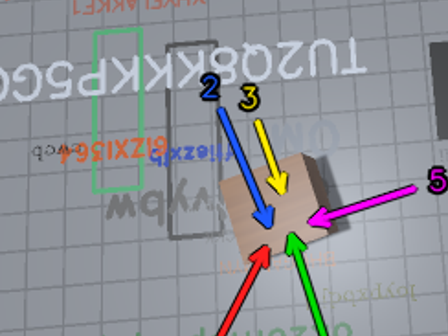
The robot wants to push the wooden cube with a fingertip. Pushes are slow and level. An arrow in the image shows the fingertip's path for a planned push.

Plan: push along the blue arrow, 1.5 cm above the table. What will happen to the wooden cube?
It slides, and turns counterclockwise by about 65° (seen from above).
